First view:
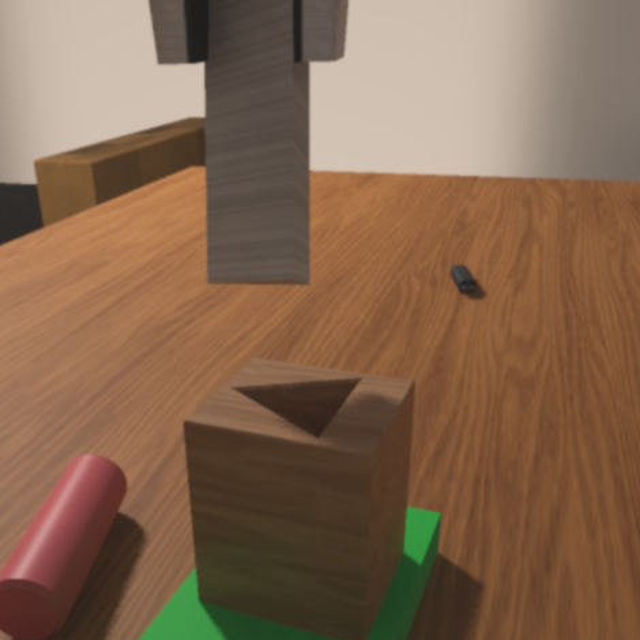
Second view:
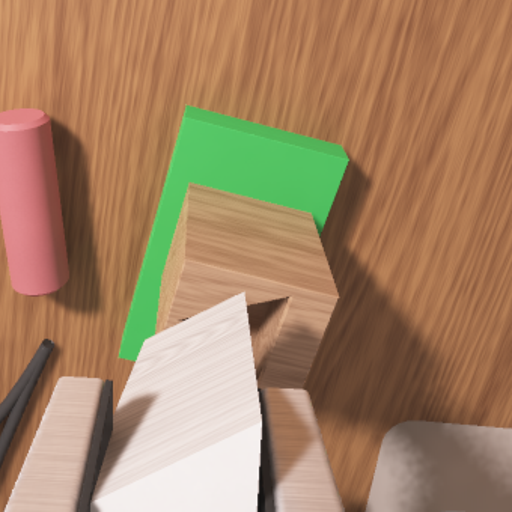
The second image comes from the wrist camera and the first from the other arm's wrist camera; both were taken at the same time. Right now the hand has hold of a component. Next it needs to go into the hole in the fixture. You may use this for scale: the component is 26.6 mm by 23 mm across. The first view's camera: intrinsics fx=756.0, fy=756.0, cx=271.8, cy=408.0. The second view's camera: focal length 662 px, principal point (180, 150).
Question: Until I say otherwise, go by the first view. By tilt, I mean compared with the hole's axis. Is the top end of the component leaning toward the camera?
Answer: No
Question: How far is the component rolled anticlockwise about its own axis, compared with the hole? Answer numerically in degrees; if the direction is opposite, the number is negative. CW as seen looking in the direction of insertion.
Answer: 13
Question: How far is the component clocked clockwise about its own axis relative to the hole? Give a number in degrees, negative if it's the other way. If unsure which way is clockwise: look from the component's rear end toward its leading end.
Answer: -13
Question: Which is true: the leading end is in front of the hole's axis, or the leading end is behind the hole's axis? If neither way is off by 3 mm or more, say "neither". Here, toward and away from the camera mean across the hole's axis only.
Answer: behind
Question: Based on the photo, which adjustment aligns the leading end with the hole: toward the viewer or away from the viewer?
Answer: toward
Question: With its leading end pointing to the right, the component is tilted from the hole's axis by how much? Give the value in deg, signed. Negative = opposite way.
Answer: -1
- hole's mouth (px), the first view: (304, 399)
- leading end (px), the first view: (270, 282)
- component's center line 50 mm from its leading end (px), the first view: (268, 62)
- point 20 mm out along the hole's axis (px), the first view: (304, 318)
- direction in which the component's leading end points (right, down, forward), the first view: [0.01, 0.99, 0.11]
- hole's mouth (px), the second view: (242, 336)
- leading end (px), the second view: (208, 344)
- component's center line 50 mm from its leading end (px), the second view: (201, 436)
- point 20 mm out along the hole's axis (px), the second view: (246, 385)
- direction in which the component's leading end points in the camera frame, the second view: [0.07, 0.00, 1.00]
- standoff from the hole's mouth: 23.3 mm
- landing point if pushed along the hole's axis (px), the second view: (208, 290)
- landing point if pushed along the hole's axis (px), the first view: (272, 372)
